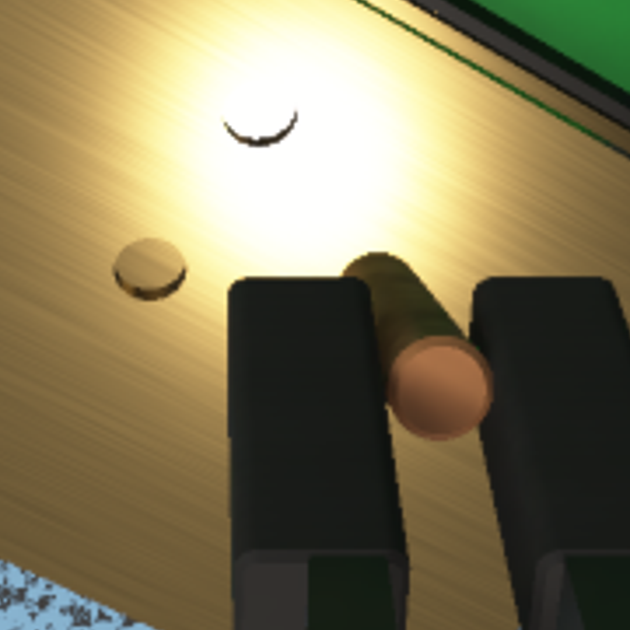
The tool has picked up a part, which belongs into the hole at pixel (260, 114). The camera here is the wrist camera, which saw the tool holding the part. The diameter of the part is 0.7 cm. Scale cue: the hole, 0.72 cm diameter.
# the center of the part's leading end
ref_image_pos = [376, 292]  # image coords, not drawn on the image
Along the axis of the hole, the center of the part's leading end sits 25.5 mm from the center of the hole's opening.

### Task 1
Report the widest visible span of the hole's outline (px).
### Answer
76 px
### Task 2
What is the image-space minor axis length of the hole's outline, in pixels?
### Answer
67 px
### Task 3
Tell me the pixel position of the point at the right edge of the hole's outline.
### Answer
[297, 106]
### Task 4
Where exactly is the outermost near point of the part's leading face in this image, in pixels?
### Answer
[368, 258]
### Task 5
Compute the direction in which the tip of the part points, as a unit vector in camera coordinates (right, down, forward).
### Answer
[-0.04, -0.06, 1.00]
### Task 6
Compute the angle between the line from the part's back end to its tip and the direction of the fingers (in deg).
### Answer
24°
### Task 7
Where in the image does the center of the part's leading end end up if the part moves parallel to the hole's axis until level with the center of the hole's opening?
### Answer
[340, 149]
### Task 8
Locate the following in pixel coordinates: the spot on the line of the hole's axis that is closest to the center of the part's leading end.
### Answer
[283, 253]
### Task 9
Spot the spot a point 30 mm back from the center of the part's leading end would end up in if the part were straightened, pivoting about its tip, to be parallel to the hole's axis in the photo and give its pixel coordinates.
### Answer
[437, 533]
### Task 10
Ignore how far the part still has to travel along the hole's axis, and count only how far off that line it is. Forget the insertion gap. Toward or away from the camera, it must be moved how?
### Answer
Toward the camera
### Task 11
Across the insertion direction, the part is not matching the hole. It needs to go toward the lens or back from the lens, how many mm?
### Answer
Toward the lens, 5.4 mm.
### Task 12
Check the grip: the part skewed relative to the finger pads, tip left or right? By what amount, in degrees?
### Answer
left, 2°
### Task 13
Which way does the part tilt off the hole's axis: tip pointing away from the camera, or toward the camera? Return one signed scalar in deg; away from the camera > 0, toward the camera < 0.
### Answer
20
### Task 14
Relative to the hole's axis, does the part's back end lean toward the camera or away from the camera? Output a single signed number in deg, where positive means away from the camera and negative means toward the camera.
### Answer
-20
